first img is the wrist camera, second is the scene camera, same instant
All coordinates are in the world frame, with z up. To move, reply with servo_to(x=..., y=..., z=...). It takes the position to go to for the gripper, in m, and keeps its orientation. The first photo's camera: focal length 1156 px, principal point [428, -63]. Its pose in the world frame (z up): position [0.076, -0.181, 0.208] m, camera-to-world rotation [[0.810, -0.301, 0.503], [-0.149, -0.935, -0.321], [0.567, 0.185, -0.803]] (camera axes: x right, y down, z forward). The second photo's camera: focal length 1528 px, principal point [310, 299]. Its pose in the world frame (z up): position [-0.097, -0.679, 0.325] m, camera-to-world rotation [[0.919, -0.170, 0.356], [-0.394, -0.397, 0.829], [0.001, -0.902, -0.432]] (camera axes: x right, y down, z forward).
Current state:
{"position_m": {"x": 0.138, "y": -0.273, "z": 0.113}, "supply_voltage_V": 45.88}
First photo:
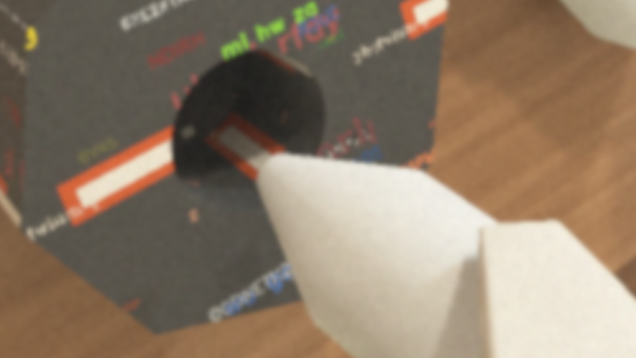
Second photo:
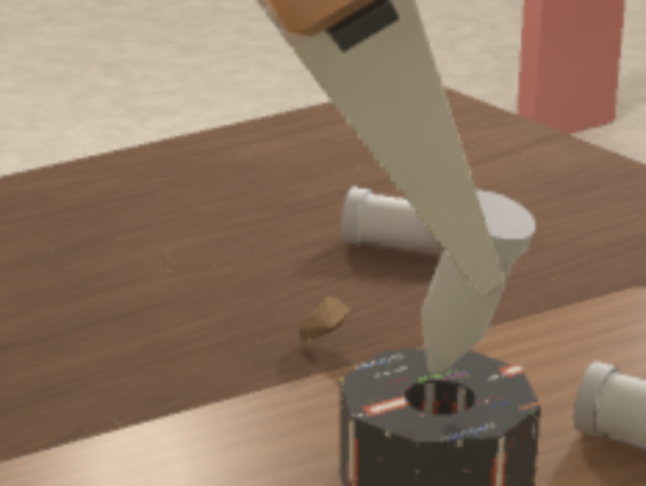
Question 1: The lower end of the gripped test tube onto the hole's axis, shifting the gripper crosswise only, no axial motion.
servo_to(x=0.141, y=-0.272, z=0.113)
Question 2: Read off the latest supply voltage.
45.88 V
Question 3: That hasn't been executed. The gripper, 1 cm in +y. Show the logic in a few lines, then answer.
Now at {"x": 0.138, "y": -0.273, "z": 0.113}
Move by {"x": 0.000, "y": 0.010, "z": 0.000}
x: 0.138 + 0.000 = 0.138
y: -0.273 + 0.010 = -0.263
z: 0.113 + 0.000 = 0.113
Answer: servo_to(x=0.138, y=-0.263, z=0.113)
